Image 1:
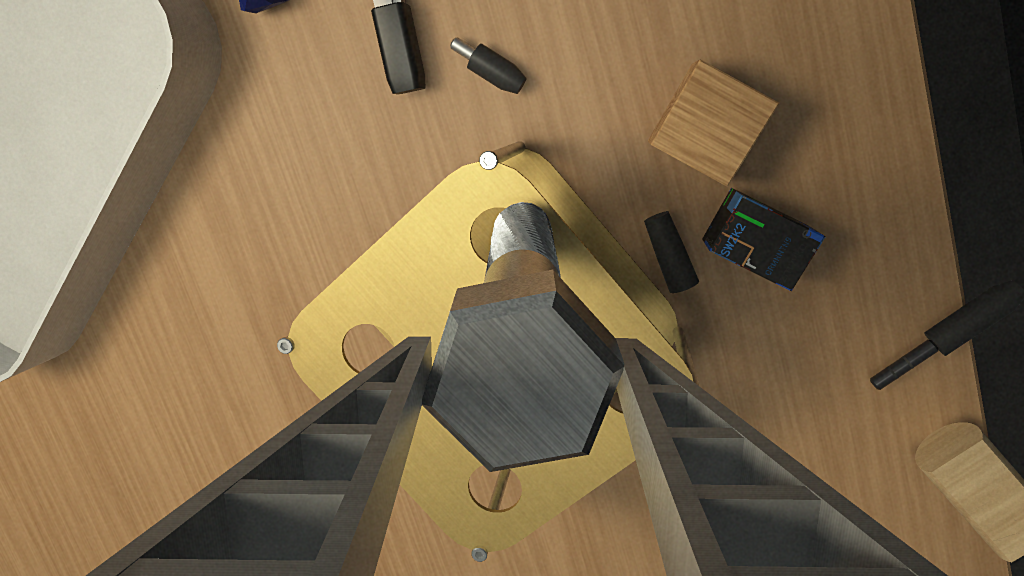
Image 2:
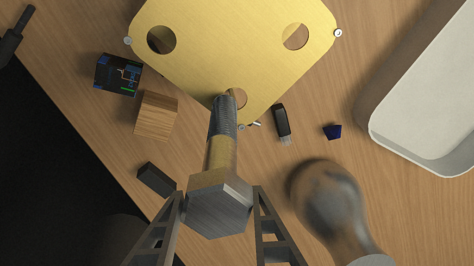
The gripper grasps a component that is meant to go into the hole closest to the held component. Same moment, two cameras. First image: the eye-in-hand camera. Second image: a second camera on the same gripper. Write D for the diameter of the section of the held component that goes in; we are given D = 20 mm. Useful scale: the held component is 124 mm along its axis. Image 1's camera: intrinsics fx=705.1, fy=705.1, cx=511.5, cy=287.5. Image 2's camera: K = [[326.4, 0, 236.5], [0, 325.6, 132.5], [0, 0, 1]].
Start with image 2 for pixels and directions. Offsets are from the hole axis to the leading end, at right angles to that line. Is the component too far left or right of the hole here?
left
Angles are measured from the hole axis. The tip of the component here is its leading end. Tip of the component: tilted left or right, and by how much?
Right by 7°
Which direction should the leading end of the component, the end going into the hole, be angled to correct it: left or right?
left
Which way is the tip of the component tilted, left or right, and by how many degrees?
Right, 7 degrees
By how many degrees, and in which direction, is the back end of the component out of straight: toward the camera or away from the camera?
4°, toward the camera
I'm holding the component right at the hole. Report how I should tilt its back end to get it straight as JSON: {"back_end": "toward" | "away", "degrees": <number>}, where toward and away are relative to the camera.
{"back_end": "away", "degrees": 4}
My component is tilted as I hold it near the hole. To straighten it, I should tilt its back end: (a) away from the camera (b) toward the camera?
a
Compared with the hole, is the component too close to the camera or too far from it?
Too far
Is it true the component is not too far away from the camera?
No
